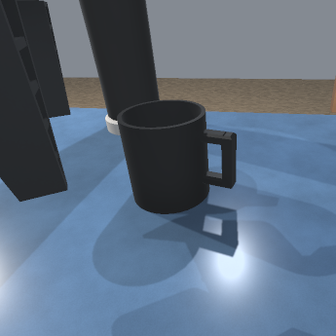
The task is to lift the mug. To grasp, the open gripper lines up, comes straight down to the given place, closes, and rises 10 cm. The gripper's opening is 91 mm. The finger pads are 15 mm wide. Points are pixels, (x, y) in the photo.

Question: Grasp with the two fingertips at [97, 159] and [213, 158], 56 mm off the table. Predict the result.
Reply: It slips out as the fingers close.
